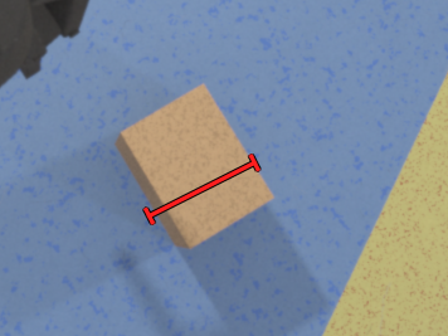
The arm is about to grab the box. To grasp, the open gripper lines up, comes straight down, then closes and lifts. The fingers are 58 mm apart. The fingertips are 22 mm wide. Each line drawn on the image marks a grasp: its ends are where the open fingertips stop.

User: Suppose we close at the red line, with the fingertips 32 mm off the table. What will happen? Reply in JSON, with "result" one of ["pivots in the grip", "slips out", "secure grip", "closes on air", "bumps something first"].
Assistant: {"result": "secure grip"}
